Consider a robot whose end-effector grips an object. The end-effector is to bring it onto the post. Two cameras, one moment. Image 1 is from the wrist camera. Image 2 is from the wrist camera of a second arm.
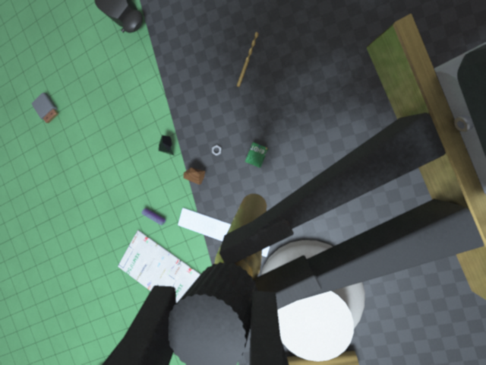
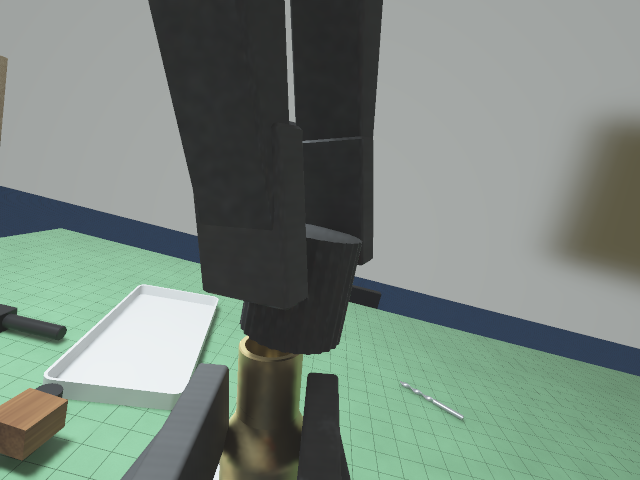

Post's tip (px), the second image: (271, 343)
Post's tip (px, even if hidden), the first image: (228, 296)
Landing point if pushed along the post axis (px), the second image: (289, 350)
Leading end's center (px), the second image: (290, 328)
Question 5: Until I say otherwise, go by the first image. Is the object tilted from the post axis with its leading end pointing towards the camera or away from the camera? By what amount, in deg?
Away, 4 degrees
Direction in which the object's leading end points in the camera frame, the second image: [-0.20, 0.97, 0.15]
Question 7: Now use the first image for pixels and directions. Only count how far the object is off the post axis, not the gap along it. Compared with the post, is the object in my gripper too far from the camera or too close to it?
It's too close to the camera.
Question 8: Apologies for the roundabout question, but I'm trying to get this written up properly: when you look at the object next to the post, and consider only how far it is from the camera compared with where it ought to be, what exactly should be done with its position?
Move it farther from the camera
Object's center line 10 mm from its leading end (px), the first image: (216, 311)
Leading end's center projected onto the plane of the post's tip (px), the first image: (229, 284)
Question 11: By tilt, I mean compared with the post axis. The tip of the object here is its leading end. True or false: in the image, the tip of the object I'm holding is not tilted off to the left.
True
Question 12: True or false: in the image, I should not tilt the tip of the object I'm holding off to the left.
False
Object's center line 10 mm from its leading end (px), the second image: (300, 279)
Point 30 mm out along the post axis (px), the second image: (280, 192)
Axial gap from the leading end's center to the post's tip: 5 mm
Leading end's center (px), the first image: (226, 292)
